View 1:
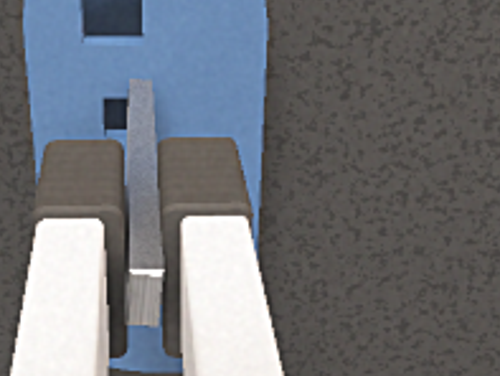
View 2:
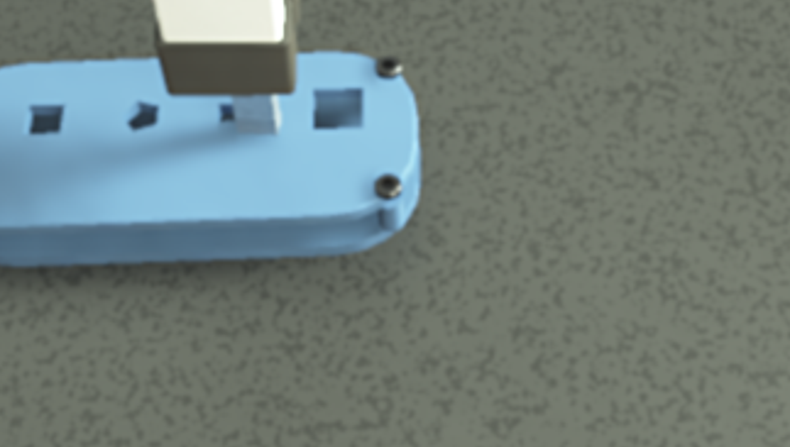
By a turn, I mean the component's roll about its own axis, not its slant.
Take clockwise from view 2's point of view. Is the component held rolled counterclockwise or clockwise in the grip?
clockwise
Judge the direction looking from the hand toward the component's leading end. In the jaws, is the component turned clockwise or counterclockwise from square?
clockwise
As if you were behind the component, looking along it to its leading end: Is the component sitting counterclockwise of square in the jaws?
no
